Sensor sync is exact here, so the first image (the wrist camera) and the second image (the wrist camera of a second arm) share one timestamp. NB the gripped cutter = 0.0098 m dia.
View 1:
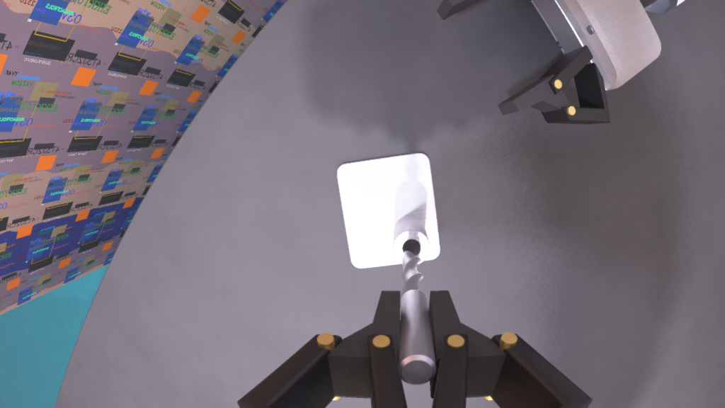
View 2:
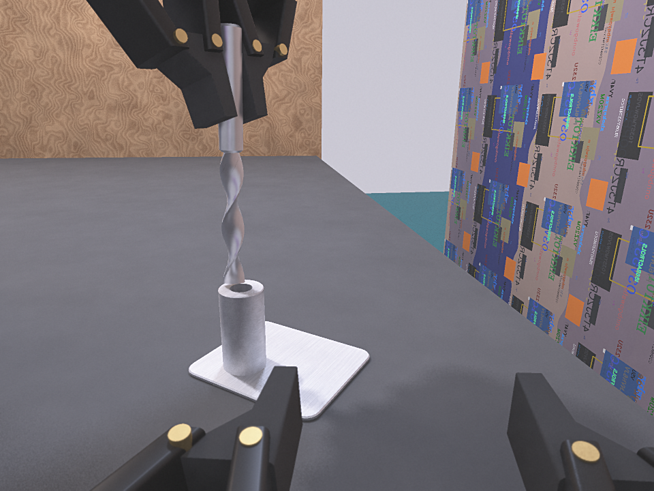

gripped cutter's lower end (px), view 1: (411, 257)
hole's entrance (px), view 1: (411, 248)
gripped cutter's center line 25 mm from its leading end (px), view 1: (412, 272)
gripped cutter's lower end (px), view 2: (234, 282)
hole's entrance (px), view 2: (241, 287)
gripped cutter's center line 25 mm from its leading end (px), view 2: (232, 228)
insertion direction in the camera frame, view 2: [-0.01, 0.95, 0.30]
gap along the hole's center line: 1.5 mm
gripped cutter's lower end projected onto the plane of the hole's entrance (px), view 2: (234, 285)
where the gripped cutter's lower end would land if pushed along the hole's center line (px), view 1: (411, 256)

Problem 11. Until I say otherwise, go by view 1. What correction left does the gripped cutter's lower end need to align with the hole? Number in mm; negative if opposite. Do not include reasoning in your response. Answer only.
-0.7

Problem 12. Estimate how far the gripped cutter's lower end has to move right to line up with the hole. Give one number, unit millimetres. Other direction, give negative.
0.7

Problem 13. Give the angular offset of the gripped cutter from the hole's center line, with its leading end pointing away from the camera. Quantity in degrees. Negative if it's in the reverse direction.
2

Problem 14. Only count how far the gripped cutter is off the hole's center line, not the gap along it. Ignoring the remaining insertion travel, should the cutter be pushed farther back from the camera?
No.

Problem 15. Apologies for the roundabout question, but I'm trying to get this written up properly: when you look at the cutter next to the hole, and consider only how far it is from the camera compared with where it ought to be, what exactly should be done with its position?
Move it closer to the camera

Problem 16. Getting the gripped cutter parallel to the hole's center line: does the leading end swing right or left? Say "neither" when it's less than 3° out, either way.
neither

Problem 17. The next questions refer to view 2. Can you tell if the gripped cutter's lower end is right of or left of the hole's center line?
left
